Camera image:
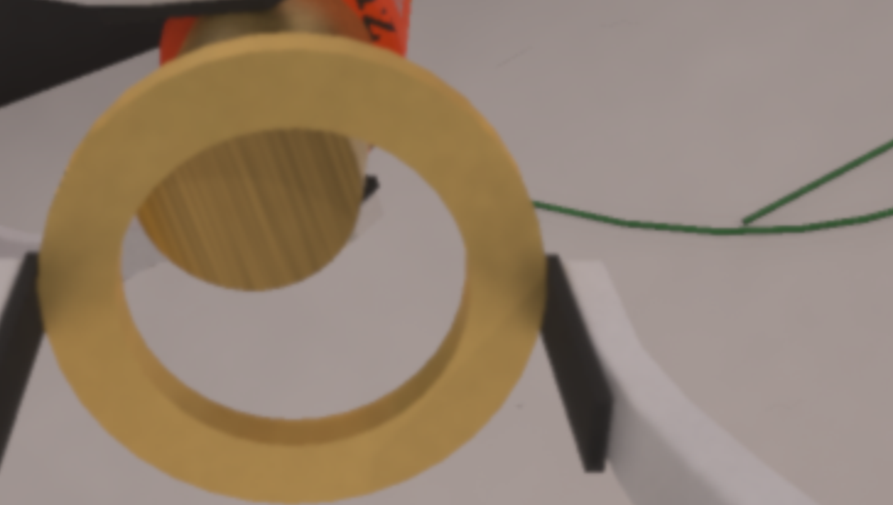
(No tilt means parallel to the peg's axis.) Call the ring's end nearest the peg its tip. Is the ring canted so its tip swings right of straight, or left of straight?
Left
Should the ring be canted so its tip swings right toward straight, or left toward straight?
Right
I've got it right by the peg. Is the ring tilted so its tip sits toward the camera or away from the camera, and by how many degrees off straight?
Tip away from the camera, 4°
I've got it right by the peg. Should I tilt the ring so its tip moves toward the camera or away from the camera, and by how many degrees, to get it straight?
Tip toward the camera, 4°
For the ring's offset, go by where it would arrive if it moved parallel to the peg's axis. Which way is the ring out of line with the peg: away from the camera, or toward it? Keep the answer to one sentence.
It is out of line away from the camera.
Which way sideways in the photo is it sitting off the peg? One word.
right
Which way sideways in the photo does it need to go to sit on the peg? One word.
left
